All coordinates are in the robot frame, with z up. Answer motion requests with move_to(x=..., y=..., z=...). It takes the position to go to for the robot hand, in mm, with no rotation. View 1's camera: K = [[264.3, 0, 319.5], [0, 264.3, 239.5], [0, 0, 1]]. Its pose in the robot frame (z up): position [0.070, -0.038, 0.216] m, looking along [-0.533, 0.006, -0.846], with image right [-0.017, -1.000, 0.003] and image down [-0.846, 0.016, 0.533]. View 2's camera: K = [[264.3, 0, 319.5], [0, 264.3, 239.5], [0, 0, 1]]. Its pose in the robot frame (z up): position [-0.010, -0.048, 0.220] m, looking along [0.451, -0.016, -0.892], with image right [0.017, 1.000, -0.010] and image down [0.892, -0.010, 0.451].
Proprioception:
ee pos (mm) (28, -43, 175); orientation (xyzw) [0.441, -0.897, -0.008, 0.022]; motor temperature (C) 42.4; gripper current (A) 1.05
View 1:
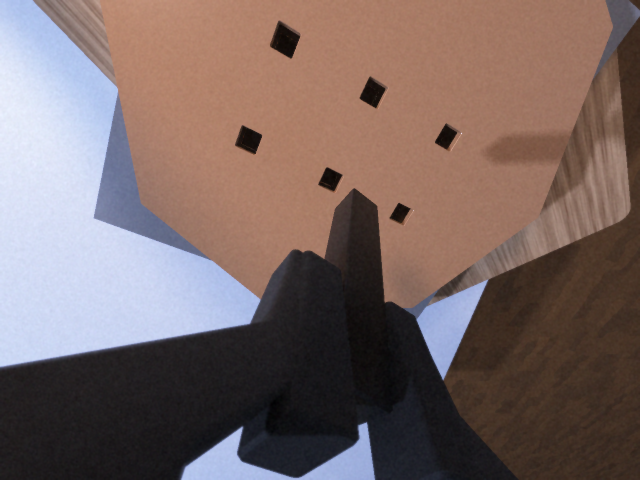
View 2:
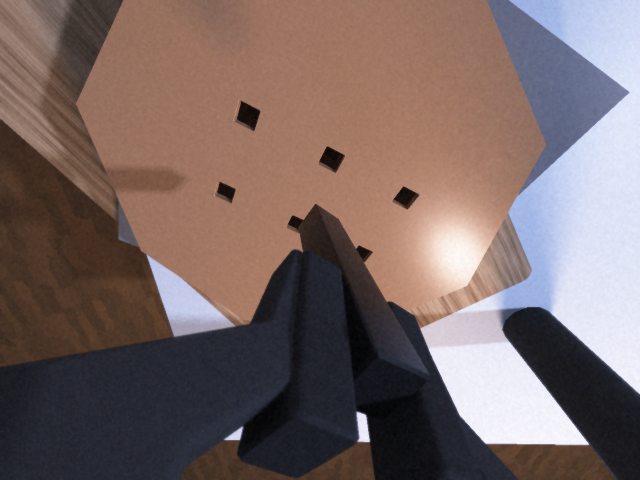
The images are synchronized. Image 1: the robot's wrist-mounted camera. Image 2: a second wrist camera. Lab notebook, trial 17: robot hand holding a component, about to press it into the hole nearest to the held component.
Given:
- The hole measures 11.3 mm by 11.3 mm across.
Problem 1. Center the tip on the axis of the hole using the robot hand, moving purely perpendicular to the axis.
move_to(x=27, y=-42, z=175)

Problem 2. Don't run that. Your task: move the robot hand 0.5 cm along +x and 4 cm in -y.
move_to(x=33, y=-83, z=175)
